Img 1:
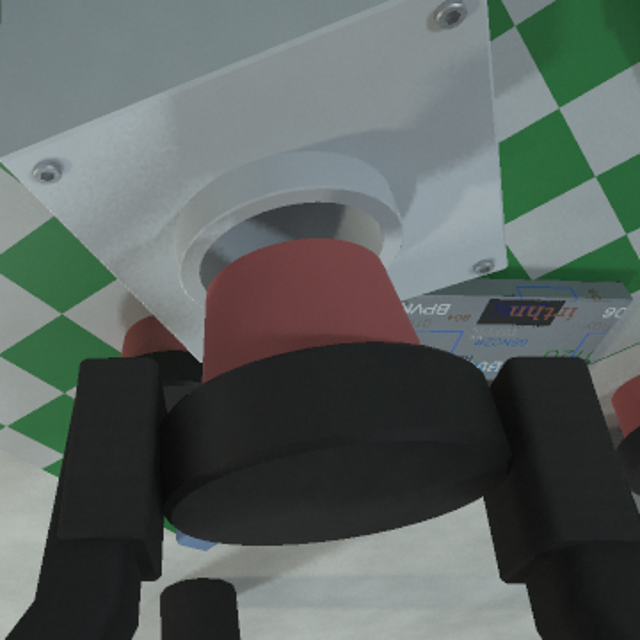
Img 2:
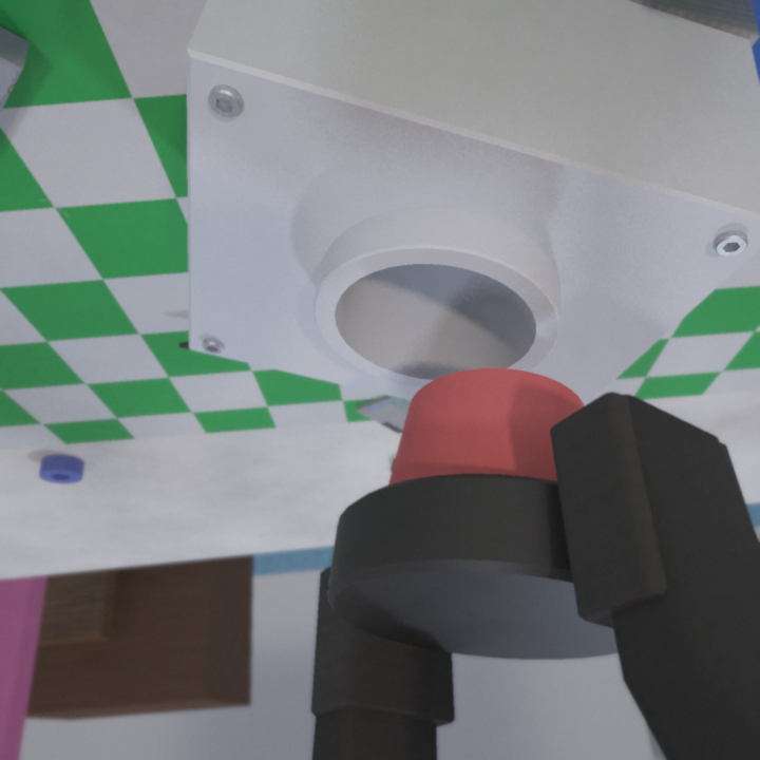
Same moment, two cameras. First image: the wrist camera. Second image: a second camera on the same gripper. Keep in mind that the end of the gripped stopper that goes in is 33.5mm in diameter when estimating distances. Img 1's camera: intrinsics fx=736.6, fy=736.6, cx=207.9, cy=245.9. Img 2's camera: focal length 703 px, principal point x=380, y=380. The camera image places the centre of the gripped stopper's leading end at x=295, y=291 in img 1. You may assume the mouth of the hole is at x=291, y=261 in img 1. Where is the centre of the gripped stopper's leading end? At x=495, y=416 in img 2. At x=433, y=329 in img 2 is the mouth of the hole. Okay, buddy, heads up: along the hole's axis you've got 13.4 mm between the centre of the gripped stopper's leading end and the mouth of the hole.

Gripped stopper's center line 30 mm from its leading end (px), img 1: x=332, y=476
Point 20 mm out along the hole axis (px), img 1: x=316, y=358
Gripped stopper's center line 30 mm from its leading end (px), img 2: x=491, y=598
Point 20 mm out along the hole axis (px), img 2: x=422, y=433
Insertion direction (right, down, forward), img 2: [0.13, -0.86, 0.50]
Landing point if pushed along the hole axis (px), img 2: x=499, y=349
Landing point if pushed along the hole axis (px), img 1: x=278, y=224

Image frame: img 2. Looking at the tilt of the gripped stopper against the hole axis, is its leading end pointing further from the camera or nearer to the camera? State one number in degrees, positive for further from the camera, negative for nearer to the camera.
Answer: 2.3

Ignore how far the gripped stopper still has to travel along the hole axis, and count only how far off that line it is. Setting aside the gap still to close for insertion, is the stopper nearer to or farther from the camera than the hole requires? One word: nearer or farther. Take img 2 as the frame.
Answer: farther

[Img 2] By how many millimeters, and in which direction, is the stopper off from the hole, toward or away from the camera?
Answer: 4.7 mm away from the camera

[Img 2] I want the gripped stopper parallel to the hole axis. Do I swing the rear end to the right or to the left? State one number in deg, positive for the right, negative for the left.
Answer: -1.5

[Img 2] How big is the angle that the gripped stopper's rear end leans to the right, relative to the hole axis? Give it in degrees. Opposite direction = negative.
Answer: 1.5

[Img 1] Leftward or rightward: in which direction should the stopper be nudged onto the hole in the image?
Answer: Rightward

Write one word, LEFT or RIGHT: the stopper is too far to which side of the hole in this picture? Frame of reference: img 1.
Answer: LEFT

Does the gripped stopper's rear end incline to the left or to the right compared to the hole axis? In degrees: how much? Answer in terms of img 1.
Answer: Left, 2.7°
